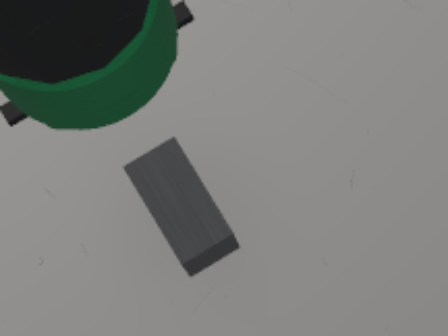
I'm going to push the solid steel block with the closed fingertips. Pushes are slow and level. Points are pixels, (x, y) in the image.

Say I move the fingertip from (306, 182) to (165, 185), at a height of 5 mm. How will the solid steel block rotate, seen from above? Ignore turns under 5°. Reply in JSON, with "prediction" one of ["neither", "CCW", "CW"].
{"prediction": "CCW"}
